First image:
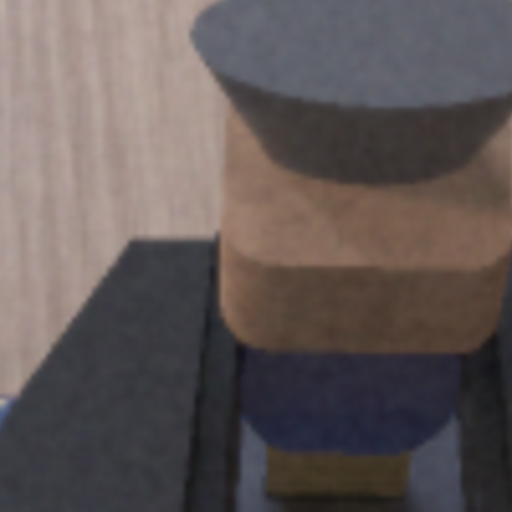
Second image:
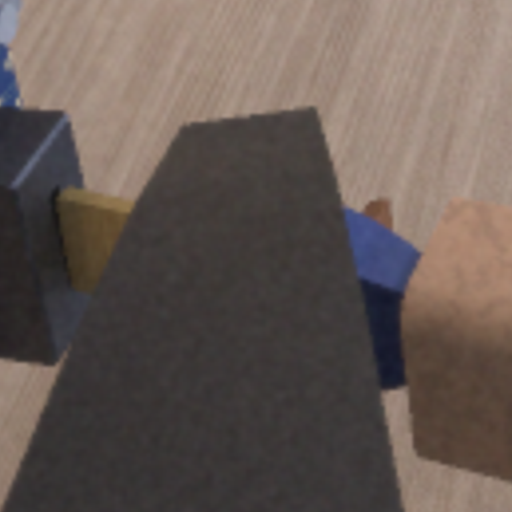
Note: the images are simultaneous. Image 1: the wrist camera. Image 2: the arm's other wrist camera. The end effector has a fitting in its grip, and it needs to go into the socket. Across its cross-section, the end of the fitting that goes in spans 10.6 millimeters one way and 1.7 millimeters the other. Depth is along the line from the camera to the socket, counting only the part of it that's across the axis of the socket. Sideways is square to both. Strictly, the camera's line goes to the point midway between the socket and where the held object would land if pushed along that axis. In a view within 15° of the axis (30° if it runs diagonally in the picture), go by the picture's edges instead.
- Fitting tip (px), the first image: [335, 483]
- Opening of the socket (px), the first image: [335, 486]
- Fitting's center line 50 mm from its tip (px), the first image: [371, 121]
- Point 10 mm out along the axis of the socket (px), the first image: [335, 415]
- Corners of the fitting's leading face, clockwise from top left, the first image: [269, 470], [401, 473], [402, 495], [268, 492]
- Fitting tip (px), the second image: [68, 238]
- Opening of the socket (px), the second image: [64, 237]
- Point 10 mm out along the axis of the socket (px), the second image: [159, 248]
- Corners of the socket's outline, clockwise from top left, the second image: [57, 183], [80, 277], [71, 291], [48, 196]
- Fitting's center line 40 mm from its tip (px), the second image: [472, 331]
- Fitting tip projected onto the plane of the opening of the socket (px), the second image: [64, 237]
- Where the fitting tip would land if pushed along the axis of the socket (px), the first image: [335, 486]

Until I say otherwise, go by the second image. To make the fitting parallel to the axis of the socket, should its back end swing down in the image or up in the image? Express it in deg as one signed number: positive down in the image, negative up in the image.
-5

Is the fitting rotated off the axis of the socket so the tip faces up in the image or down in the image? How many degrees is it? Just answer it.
Up, 5°

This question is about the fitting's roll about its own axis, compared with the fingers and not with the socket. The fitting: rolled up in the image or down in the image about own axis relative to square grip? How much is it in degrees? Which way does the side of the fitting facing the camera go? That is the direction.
0°

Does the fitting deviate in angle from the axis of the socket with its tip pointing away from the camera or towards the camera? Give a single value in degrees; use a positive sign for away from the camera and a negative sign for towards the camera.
2
